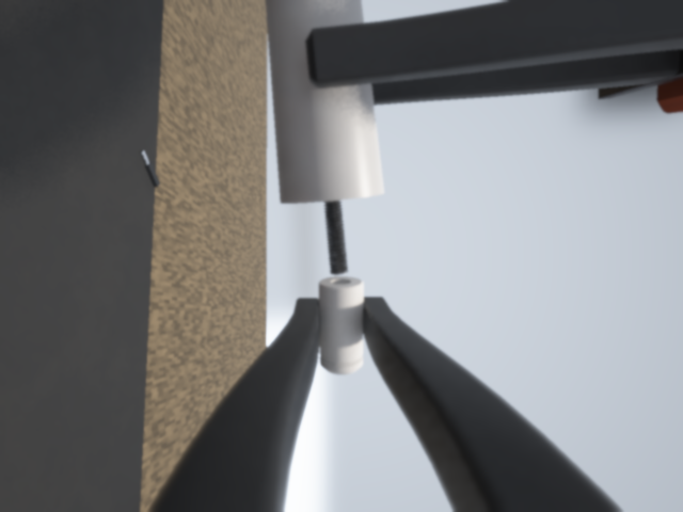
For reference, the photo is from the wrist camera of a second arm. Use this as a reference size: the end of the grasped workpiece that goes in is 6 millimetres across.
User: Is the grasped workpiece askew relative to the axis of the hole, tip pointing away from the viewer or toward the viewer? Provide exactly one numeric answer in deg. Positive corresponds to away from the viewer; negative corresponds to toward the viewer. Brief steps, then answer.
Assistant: If it were straight, the grasped workpiece would be seen about 76° from end-on
It's seen about 76° from end-on
Its rear end leans 76 - 76 = 0°
Final answer: 0

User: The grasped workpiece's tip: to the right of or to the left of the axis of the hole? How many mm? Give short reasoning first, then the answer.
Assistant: Tip at [339, 272], hole at [340, 281]
Gap along the axis ≈ 3.5 mm
Pushed straight in, it lands at [339, 283]
Its miss has a component of 1.6 px to the left
Scale that way ≈ 3.18 px/mm
Offset = 1.6 / 3.18 = 0.5 mm
Final answer: left, 0.5 mm

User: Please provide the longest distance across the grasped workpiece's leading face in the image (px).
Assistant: 18 px

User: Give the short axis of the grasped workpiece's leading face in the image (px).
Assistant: 4 px

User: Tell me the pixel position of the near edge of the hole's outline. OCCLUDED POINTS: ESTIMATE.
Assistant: [340, 284]

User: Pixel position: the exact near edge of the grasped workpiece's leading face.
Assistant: [339, 275]

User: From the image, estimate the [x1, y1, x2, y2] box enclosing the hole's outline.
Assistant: [330, 278, 351, 284]

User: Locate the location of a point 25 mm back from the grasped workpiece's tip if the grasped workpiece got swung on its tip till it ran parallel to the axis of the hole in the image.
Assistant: [338, 191]

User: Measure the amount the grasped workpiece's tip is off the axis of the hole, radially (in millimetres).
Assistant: 2.3 mm

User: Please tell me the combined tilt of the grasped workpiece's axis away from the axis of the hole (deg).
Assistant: 5 degrees
